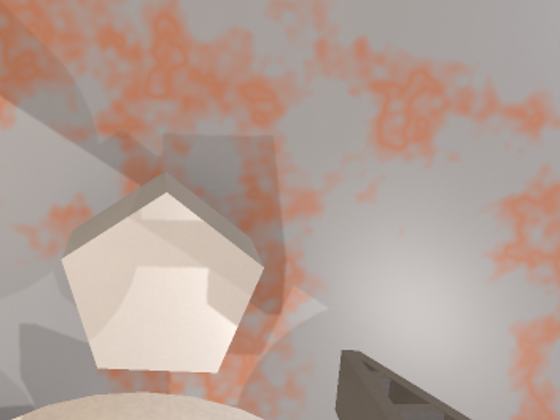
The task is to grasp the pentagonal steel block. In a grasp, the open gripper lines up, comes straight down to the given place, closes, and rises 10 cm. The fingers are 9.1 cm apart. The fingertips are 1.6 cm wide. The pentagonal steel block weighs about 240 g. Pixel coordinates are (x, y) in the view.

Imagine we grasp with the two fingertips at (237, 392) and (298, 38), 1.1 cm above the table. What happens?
It slips out as the fingers close.
